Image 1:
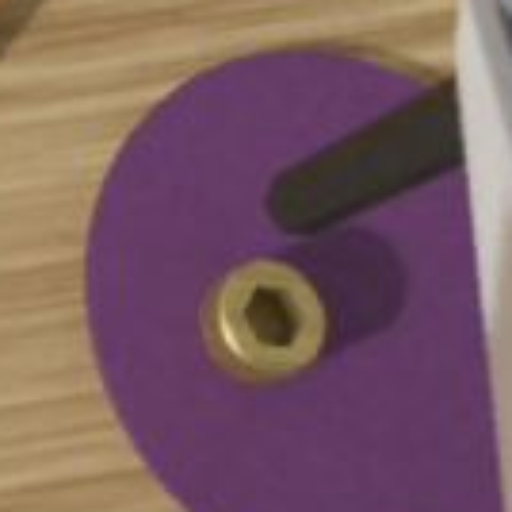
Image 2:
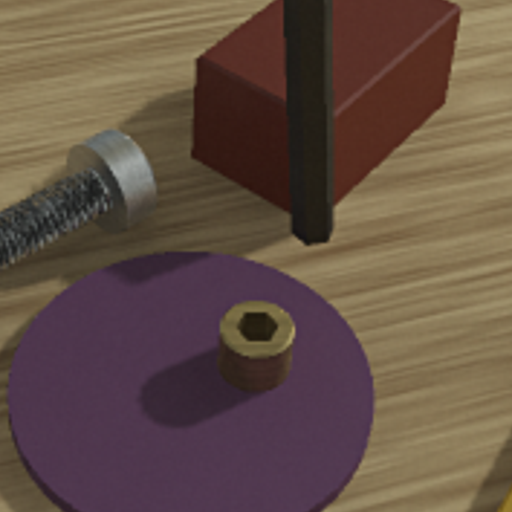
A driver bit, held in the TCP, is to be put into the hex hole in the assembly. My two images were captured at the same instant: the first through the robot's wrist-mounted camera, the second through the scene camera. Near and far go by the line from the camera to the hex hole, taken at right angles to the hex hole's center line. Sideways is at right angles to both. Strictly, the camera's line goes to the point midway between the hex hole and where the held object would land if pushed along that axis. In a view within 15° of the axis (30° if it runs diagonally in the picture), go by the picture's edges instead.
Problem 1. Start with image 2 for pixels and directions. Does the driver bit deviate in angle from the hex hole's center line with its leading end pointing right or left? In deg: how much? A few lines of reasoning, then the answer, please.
Leading end at (313,231)
30 mm back along its center line: (308,52)
If it were straight, that would be at (334,46)
The difference has a component of 24.9 px left
At about 8.76 px/mm, that's 24.9 / 8.76 = 2.8 mm
Its back end leans asin(2.8 / 30) = 5° that way, so its leading end points right
Answer: Right, 5 degrees

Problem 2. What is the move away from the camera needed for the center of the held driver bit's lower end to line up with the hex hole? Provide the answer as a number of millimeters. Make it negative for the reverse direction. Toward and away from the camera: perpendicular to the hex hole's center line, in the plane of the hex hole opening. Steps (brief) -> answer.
Image 2: leading end at (313,231), hex hole at (257,326)
Image 1: leading end at (291,206), hex hole at (273,316)
Let g be the gap along the axis, d the offset away from image 2's camera, and s the offset to the right in image 2
s ≈ 6.1 mm
In image 2 it looks 12.4 mm out along the axis: 0.66 g + 0.75 d - 0.02 s = 12.4
In image 1 it looks 5.6 mm out along the axis: 0.32 g - 0.57 d - 0.76 s = 5.6
Solving: g = 24.0 mm, d = -4.5 mm
Answer: 4.5

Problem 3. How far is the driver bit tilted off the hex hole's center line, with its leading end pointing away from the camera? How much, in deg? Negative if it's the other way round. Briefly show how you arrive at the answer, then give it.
If it were straight, the driver bit would be seen about 45° from end-on
It's seen about 42° from end-on
Its back end leans 45 - 42 = 3° towards the camera, so its leading end points away from the camera
Answer: 3
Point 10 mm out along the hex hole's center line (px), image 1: (305,301)
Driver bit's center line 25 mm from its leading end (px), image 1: (427,136)
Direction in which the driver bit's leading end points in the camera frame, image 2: [0.04, 0.76, 0.65]
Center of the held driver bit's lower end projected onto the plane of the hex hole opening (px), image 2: (298,355)
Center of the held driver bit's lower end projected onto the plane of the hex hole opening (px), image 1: (218,251)
